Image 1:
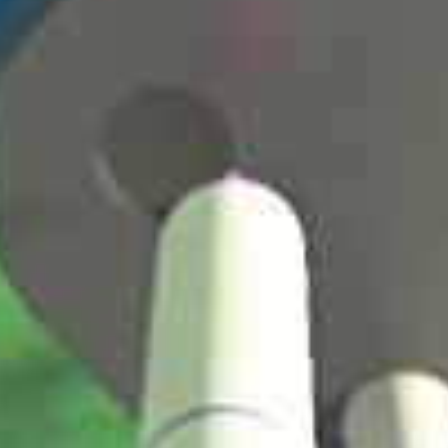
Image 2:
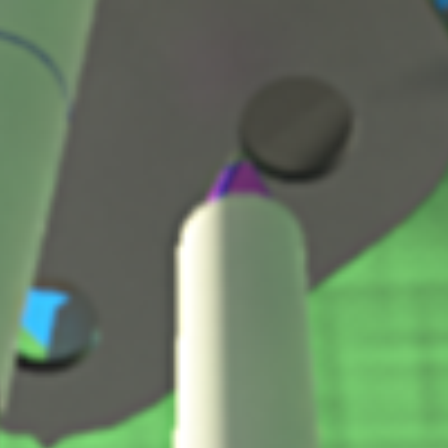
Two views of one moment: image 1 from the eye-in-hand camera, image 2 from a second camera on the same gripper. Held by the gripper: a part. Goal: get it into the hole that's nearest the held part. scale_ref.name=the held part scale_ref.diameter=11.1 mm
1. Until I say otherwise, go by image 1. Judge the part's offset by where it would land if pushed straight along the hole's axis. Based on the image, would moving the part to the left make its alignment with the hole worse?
No
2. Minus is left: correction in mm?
-5.9 mm
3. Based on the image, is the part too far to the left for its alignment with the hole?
No
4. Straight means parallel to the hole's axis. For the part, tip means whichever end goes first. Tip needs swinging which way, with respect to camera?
Toward the camera.
